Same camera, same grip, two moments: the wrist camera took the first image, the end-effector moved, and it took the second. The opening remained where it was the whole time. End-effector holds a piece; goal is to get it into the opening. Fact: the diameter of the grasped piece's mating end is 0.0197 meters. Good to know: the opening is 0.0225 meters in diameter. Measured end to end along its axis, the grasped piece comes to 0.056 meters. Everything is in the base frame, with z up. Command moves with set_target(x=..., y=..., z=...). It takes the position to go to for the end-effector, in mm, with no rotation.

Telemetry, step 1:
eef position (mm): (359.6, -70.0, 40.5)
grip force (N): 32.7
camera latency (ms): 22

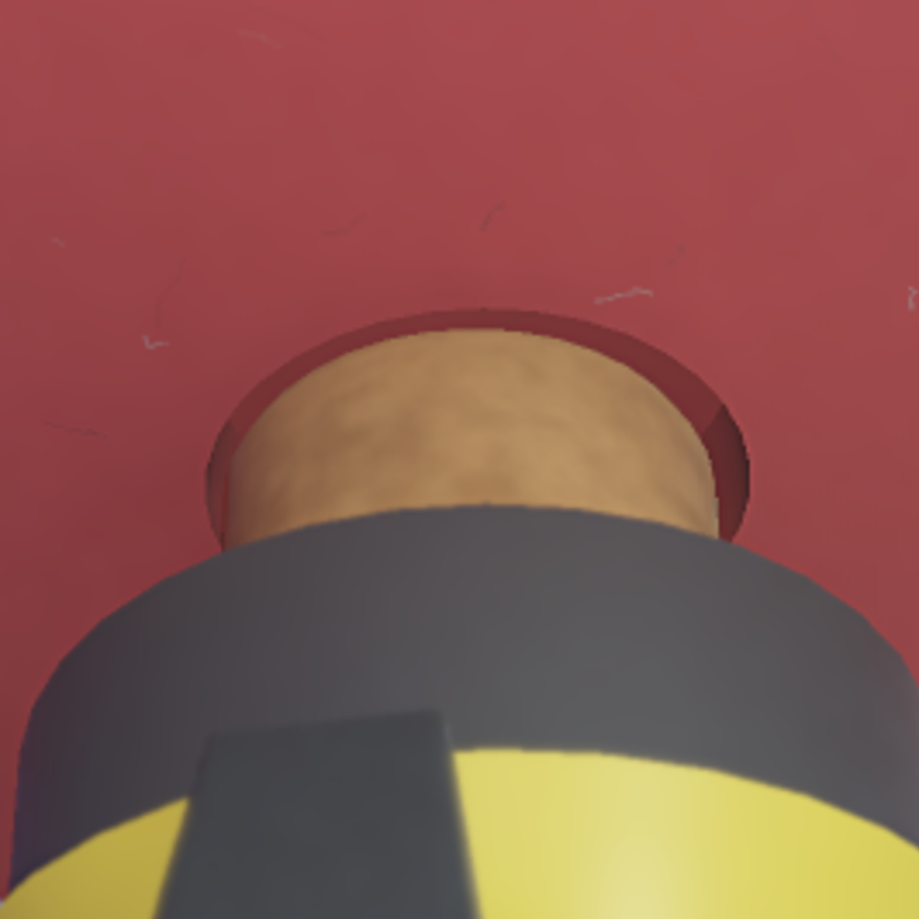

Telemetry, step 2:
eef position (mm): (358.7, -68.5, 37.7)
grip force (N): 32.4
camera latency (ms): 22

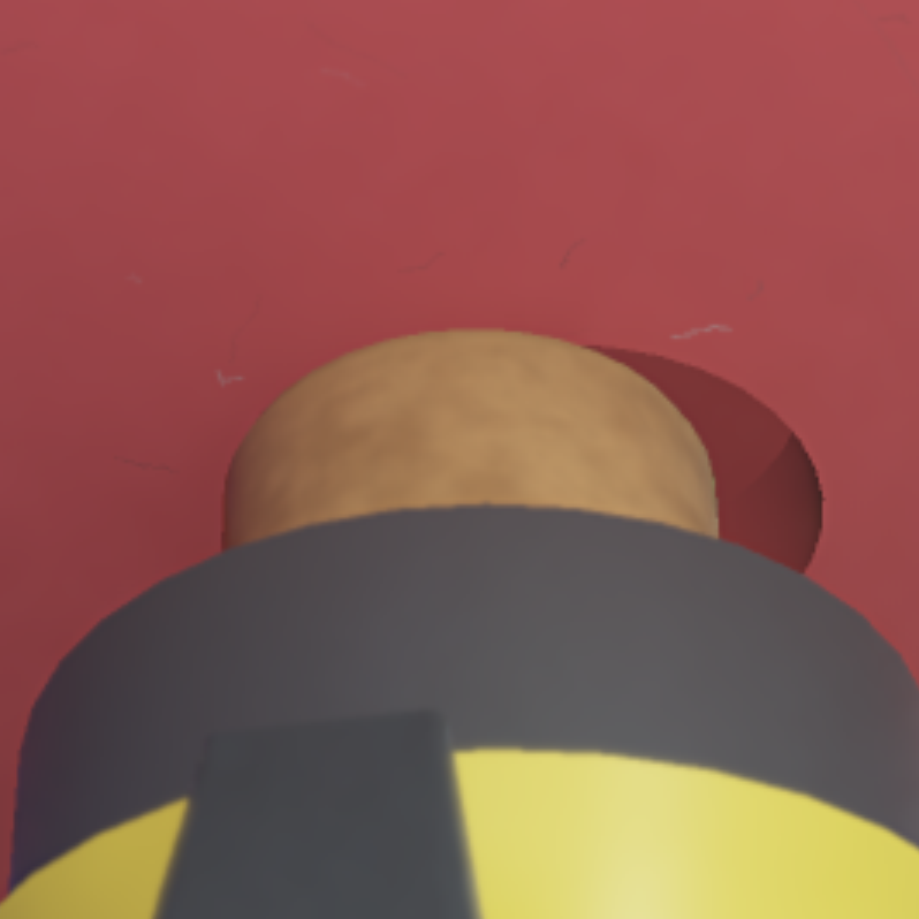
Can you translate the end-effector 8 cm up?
set_target(x=358.7, y=-68.5, z=117.7)
